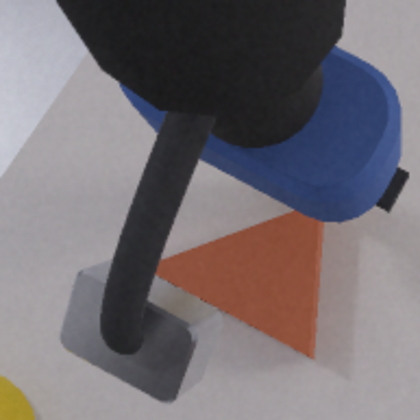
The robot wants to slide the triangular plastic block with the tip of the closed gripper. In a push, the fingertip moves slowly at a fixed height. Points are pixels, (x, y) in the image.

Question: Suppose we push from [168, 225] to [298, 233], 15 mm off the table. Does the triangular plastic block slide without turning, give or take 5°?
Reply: No.
